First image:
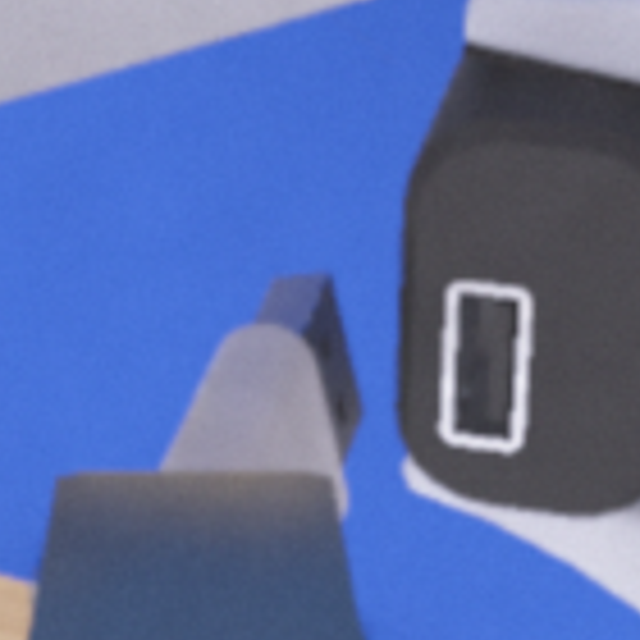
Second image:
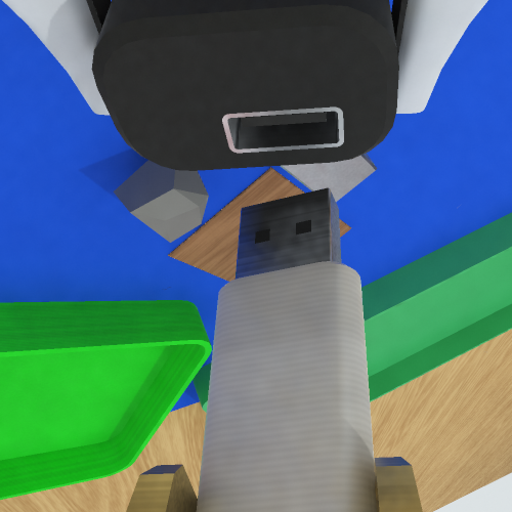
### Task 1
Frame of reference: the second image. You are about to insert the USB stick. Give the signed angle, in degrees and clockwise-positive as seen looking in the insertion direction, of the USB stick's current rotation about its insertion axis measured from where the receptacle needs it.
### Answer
-14°
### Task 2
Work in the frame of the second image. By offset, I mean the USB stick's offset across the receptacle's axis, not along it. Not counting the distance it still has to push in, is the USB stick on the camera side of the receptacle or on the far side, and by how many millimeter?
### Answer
On the far side, 12.1 mm.
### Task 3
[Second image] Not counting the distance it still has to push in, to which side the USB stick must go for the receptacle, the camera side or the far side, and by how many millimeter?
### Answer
To the camera side, 12.1 mm.
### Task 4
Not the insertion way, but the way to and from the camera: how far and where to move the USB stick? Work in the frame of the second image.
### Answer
12.1 mm closer to the camera
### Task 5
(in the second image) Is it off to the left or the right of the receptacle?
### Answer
right
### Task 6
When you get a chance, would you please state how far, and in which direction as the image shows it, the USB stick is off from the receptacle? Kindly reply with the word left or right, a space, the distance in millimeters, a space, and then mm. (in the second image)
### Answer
right 0.9 mm
